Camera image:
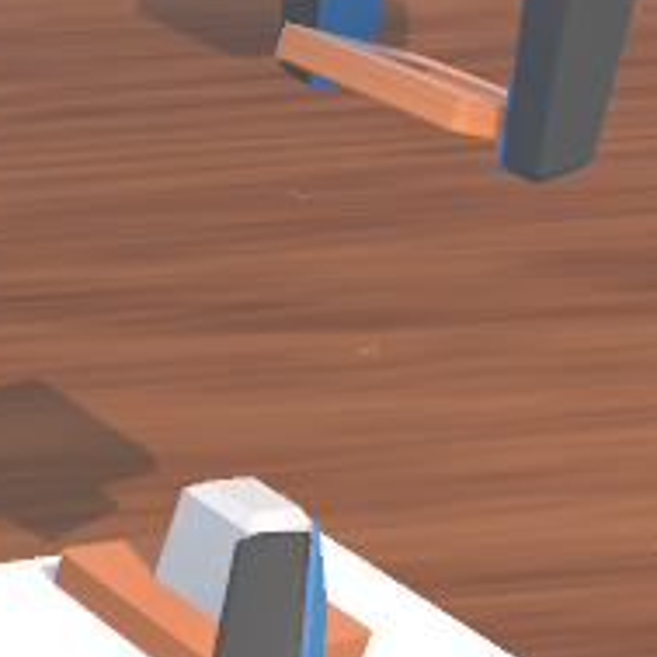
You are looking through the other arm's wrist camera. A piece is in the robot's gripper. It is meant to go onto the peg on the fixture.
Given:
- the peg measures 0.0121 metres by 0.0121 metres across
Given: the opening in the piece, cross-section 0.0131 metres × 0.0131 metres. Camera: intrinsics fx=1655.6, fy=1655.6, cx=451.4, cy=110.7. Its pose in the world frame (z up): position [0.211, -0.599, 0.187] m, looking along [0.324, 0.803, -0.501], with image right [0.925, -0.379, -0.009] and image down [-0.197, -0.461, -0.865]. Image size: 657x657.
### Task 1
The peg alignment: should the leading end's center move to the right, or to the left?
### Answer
left
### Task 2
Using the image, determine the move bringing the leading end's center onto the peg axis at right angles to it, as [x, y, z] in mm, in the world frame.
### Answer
[-5.1, 0.8, 2.5]
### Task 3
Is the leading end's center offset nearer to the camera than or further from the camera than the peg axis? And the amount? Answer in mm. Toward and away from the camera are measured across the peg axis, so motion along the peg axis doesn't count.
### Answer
2.2 mm further
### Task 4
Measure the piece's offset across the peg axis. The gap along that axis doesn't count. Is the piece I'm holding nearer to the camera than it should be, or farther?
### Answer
It's farther than it should be.
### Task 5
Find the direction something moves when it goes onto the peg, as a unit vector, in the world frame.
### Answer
[-0.46, -0.24, -0.86]
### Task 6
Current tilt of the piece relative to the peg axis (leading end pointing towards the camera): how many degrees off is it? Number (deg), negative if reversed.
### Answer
0
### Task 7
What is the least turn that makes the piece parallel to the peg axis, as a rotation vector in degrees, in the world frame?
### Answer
[0, 0, 0]
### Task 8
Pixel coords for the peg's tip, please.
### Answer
(253, 494)
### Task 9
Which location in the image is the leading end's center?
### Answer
(431, 107)
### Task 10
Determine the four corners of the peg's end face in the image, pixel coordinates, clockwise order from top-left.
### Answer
(206, 481), (252, 476), (299, 507), (254, 513)
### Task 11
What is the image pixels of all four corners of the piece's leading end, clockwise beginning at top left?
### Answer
(270, 54), (411, 85), (586, 157), (455, 133)
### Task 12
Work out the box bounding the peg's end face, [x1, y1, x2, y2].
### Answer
[206, 476, 299, 513]
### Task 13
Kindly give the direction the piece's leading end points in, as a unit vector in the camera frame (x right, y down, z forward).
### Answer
[-0.33, 0.94, 0.09]
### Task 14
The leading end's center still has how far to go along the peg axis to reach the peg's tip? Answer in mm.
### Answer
53.0 mm
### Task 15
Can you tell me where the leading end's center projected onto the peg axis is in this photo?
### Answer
(389, 94)
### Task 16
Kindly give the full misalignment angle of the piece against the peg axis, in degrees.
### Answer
0
